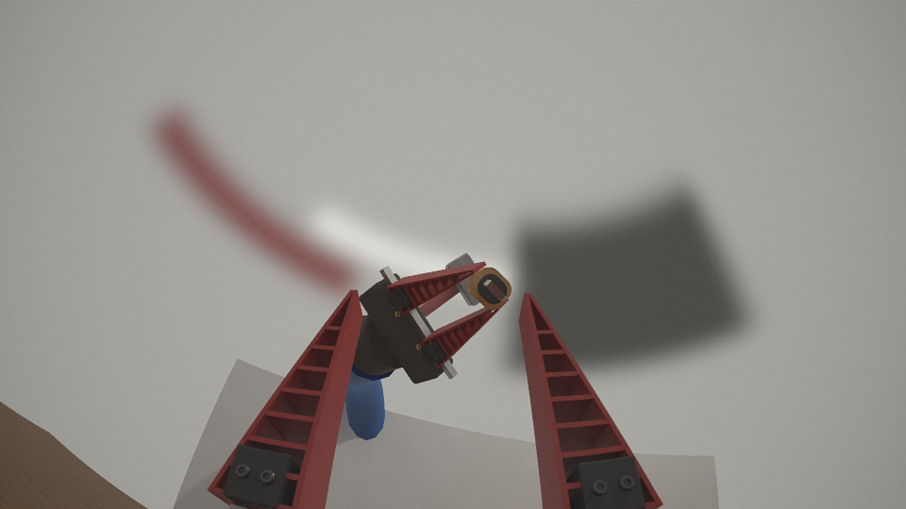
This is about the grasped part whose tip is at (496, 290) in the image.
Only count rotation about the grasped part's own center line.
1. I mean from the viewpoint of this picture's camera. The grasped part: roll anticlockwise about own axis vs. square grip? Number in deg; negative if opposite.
+12
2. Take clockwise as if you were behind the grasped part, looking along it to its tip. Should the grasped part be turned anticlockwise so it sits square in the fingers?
Yes
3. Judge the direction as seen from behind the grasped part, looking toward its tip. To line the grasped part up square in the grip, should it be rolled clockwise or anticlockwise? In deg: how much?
12° anticlockwise
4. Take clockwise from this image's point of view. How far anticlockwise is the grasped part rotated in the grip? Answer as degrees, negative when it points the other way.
+12
